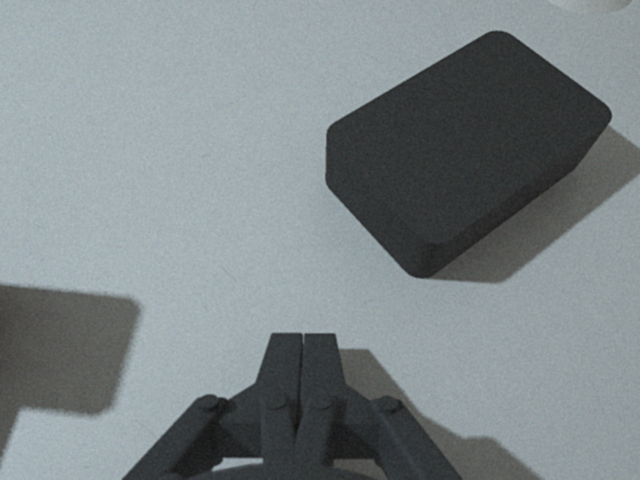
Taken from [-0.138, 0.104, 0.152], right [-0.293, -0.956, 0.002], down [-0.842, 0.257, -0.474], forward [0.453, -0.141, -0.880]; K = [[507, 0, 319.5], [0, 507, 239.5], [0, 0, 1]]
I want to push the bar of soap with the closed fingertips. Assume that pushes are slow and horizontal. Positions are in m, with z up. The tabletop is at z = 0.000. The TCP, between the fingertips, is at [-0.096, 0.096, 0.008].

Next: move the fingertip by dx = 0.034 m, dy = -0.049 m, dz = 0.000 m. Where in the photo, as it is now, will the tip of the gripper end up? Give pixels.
[416, 210]

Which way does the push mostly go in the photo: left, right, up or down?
up

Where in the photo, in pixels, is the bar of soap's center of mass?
[461, 147]

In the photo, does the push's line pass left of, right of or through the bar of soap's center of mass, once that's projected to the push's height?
Through it

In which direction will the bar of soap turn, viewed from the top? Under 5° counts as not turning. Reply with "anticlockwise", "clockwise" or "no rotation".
no rotation
